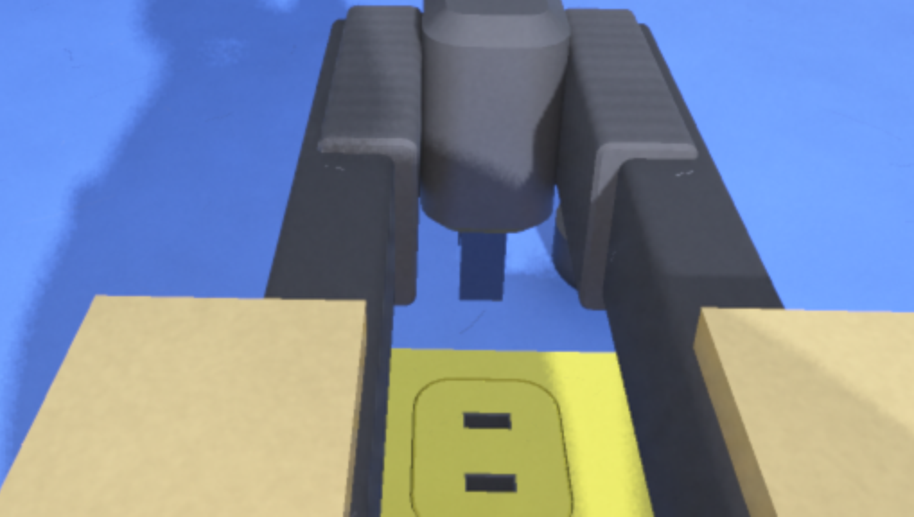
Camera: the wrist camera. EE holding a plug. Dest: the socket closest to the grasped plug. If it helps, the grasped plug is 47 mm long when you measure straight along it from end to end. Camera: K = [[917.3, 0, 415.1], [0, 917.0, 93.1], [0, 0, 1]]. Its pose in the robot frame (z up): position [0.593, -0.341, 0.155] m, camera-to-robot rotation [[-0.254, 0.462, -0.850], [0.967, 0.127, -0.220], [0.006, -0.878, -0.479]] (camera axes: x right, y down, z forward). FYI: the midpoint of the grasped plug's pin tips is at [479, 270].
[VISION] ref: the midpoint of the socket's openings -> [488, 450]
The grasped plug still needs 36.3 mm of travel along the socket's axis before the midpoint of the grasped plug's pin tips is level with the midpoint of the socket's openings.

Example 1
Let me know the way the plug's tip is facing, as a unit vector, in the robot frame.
[0.00, 0.00, -1.00]
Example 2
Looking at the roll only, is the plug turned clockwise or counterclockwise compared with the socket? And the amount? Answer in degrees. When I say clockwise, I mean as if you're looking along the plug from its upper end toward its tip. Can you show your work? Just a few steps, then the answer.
Across its tip, its midline runs from [458, 270] to [499, 271]
Matched to the socket, that would run from [458, 270] to [499, 271]
So it's rolled about 0°
So: 0°
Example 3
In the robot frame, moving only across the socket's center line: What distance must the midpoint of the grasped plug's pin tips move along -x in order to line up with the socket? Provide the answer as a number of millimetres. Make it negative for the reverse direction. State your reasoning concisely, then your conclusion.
Move right ≈ 3.2 mm, along [-0.15, 0.99, 0.00]
Move farther from the camera ≈ -2.3 mm, along [-0.99, -0.15, 0.00]
x: 3.2 × -0.15 + -2.3 × -0.99 = 1.8 mm
So: -1.8
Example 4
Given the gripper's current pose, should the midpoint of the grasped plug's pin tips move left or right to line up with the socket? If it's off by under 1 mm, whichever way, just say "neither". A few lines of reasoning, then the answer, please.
Tip at [479, 270], socket at [488, 450]
Gap along the axis ≈ 36.3 mm
Pushed straight in, it lands at [470, 437]
Its miss has a component of 18.9 px left
Scale that way ≈ 5.94 px/mm
Offset = 18.9 / 5.94 = 3.2 mm
So: Right
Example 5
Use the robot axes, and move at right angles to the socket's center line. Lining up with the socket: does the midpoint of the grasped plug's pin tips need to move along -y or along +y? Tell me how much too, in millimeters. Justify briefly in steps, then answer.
Move right ≈ 3.2 mm, along [-0.15, 0.99, 0.00]
Move farther from the camera ≈ -2.3 mm, along [-0.99, -0.15, 0.00]
y: 3.2 × 0.99 + -2.3 × -0.15 = 3.5 mm
So: +y, 3.5 mm
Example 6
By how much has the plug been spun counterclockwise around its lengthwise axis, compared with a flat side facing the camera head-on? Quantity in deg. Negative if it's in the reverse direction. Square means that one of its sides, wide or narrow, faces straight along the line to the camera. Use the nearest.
4
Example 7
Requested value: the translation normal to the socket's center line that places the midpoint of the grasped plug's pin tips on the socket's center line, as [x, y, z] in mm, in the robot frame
[1.8, 3.5, 0.0]
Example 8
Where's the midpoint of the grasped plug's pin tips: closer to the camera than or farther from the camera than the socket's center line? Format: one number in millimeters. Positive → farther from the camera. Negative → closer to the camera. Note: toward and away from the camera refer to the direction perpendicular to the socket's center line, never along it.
2.3
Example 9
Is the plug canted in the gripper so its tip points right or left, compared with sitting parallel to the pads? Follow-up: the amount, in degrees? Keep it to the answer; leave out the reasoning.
0°
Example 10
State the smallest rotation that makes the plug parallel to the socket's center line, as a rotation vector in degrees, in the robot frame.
[0, 0, 0]
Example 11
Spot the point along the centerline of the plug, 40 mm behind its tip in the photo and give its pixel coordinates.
[491, 30]
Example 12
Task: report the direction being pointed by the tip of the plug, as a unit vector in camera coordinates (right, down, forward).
[-0.01, 0.88, 0.48]
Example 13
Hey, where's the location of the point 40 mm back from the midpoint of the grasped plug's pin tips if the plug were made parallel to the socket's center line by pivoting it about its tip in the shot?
[491, 30]
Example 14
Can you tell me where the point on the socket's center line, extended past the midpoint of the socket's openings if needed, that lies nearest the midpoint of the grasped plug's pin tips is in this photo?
[499, 282]
